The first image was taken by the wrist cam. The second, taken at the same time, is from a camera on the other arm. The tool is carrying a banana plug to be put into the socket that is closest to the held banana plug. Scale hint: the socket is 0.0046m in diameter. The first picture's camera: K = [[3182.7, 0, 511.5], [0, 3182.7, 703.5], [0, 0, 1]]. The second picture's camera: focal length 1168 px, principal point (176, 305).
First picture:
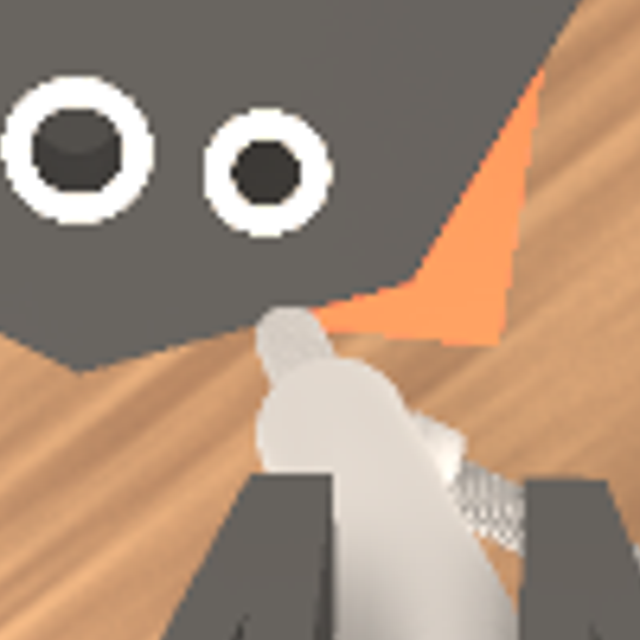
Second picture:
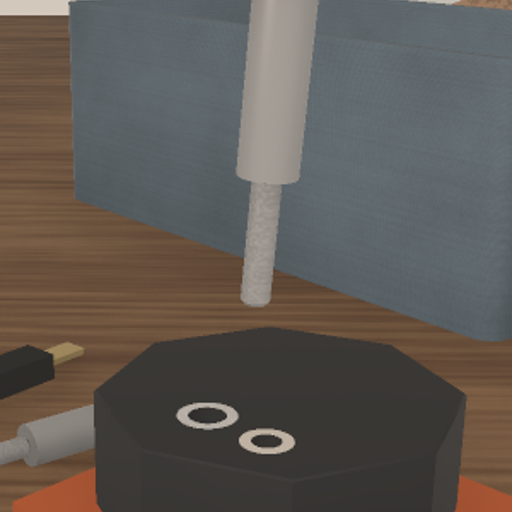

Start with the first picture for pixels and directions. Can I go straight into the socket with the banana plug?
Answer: Not yet. Swing the banana plug's back end 4.2° left, pivoting on its tip. Move the banana plug 0.8 mm right and 3.8 mm closer to the camera. Then guide it straight in.
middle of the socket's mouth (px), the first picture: (266, 173)
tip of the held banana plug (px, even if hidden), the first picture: (287, 335)
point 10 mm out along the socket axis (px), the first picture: (275, 215)
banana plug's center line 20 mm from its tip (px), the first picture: (337, 442)
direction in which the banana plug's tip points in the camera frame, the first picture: [-0.20, -0.39, 0.90]
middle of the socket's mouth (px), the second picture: (266, 441)
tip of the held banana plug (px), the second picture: (254, 303)
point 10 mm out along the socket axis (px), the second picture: (268, 378)
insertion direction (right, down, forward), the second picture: [0.00, 0.94, 0.34]
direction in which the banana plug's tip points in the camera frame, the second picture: [-0.07, 0.93, 0.36]
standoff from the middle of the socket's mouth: 22.3 mm
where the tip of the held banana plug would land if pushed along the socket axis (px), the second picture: (251, 450)
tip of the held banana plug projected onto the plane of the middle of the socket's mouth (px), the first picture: (266, 231)
